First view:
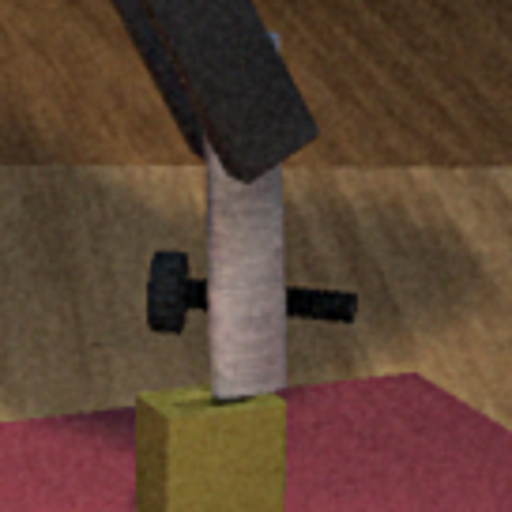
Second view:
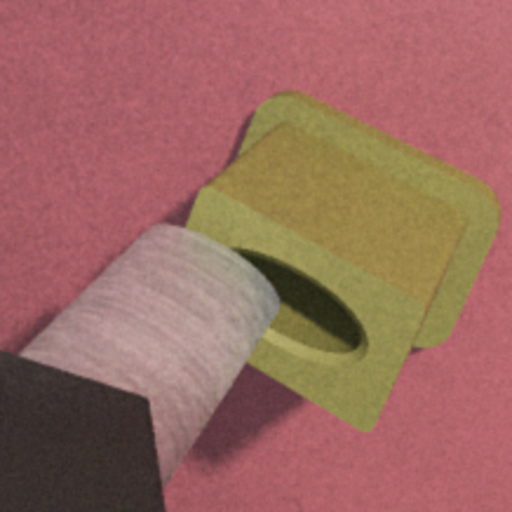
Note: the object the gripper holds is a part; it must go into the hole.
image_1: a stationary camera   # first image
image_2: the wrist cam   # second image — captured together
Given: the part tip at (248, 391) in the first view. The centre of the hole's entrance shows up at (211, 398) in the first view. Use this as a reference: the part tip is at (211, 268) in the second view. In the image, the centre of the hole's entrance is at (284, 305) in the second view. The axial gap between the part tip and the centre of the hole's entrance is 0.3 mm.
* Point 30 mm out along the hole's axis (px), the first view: (214, 150)
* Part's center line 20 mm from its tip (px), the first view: (245, 226)
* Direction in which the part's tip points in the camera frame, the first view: [0.04, 0.99, 0.14]
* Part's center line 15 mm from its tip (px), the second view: (129, 369)
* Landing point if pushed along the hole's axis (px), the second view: (213, 267)
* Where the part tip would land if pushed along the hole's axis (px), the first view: (248, 393)
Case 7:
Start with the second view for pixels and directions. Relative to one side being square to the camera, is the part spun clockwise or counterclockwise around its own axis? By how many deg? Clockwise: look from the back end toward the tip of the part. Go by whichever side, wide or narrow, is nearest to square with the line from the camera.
Counterclockwise, 14 degrees
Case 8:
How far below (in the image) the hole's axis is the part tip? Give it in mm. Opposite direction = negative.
-1.6
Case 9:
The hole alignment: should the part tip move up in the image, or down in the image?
Down
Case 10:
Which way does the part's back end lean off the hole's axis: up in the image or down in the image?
Down
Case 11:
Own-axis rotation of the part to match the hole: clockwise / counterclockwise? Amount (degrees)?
Counterclockwise, 1 degree
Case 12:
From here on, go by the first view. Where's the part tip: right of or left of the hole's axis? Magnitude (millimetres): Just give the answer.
Right, 4.4 mm
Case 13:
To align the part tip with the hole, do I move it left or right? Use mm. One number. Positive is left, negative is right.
+4.4
